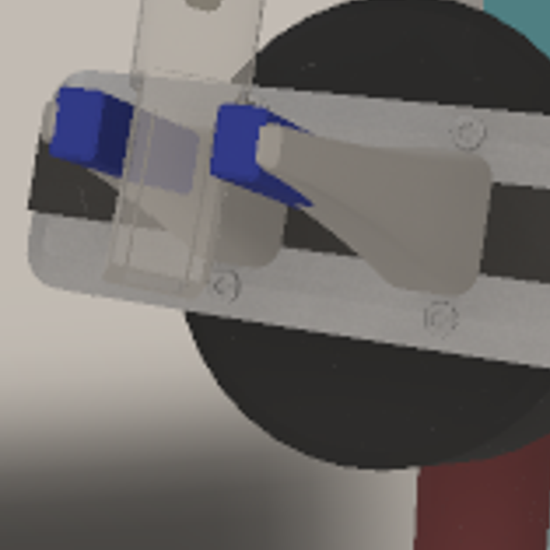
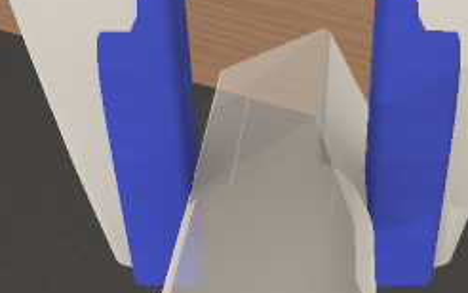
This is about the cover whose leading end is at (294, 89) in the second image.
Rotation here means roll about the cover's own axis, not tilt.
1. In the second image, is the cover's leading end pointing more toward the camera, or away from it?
away
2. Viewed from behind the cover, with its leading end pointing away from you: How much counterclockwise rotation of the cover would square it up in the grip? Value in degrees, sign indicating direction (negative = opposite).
-26
